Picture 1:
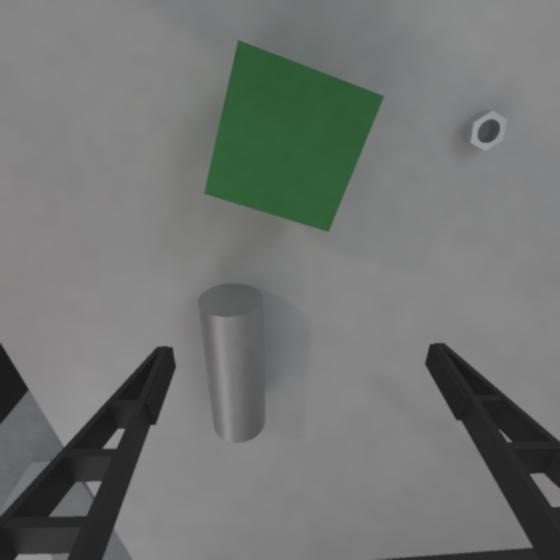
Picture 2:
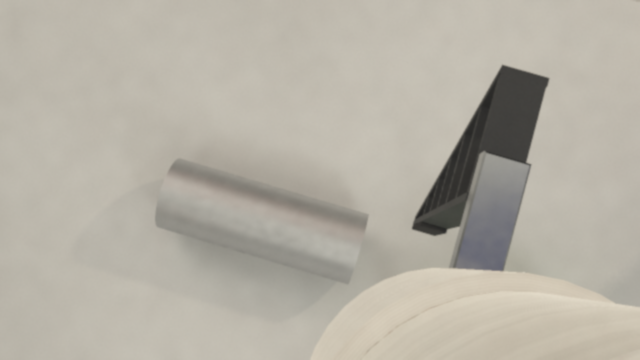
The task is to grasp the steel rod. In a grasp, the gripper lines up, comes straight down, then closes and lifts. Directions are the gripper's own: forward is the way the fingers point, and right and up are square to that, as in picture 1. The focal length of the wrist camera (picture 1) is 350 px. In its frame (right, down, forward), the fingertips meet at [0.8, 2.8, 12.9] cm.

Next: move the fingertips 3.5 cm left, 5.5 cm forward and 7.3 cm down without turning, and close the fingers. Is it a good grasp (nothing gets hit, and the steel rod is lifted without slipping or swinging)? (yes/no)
no
